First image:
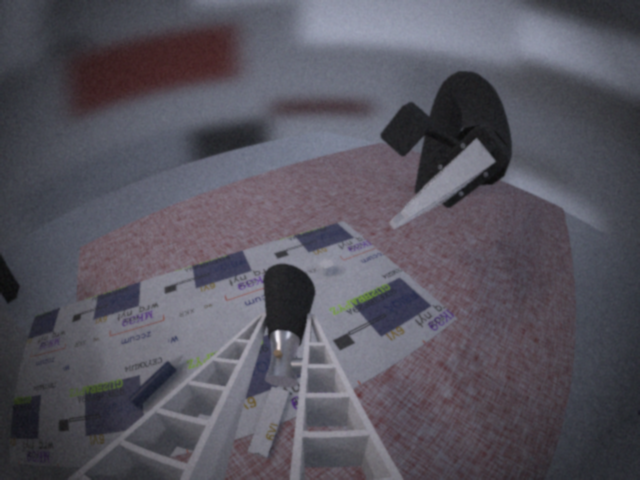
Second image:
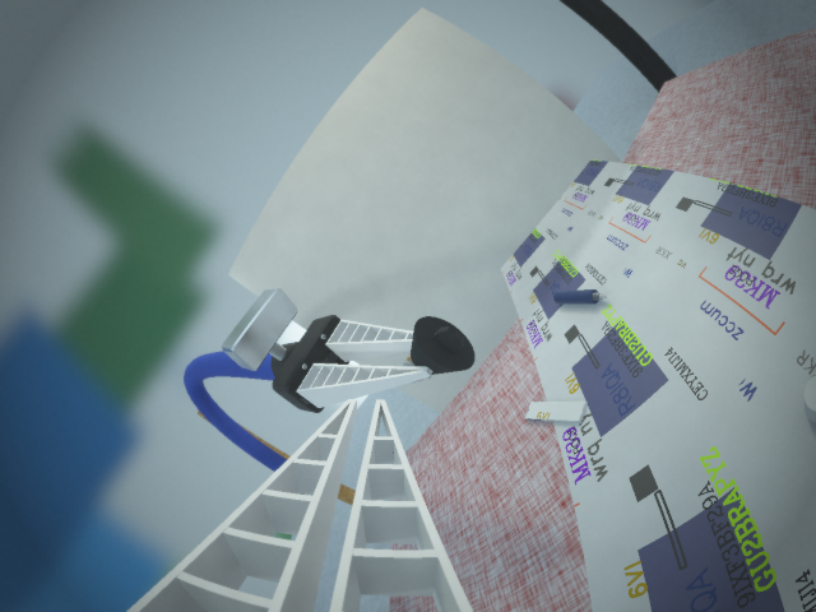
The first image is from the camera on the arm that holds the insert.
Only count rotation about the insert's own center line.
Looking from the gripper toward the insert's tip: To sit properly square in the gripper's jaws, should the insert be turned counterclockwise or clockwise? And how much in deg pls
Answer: Clockwise, 8°

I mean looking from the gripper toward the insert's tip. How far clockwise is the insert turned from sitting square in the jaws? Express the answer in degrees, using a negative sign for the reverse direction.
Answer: -8

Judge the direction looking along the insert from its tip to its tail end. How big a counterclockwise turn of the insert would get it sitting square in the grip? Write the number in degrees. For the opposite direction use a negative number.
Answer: 8
